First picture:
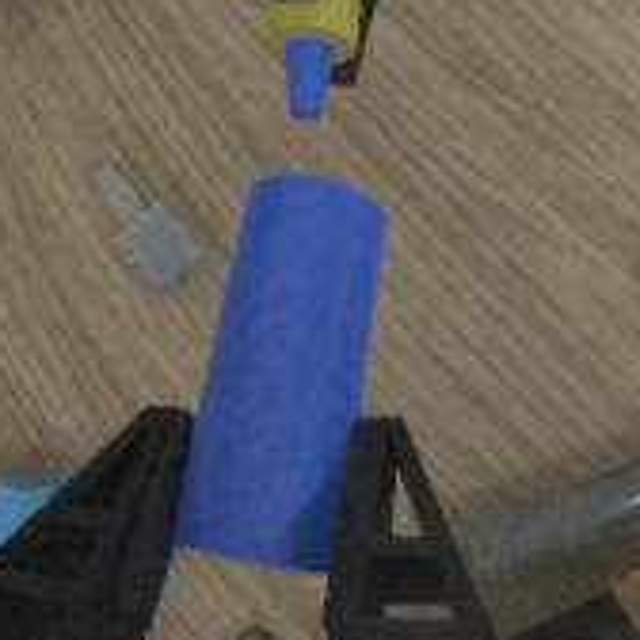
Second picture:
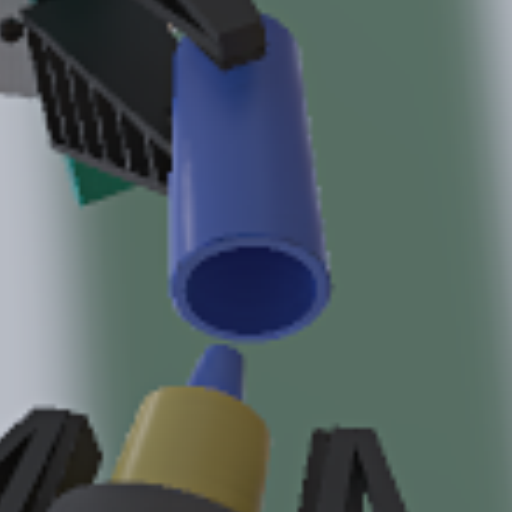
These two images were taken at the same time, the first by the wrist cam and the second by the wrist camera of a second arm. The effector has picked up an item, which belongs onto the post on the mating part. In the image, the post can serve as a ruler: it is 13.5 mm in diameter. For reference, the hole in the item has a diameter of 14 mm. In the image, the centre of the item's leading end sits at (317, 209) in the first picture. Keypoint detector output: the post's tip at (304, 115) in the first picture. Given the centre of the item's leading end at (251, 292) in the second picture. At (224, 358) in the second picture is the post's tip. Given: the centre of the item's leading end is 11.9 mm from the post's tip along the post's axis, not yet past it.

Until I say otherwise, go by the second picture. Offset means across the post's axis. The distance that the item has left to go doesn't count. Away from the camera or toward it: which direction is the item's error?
Away from the camera.

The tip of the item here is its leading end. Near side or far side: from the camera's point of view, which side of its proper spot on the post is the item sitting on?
Far side

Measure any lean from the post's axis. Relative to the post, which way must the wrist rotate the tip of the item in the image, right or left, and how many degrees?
Left, 14 degrees

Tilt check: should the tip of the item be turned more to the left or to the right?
left
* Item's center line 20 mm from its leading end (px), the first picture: (287, 368)
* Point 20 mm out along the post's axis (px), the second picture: (261, 229)
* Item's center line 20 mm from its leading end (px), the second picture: (243, 169)
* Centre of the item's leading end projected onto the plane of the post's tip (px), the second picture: (228, 373)
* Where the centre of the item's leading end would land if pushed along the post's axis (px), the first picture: (321, 115)

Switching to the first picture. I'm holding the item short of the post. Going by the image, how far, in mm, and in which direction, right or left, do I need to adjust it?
2.0 mm, left

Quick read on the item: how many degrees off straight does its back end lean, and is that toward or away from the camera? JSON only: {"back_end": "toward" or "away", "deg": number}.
{"back_end": "toward", "deg": 11}

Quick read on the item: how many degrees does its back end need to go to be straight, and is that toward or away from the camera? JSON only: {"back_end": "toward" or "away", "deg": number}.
{"back_end": "away", "deg": 11}
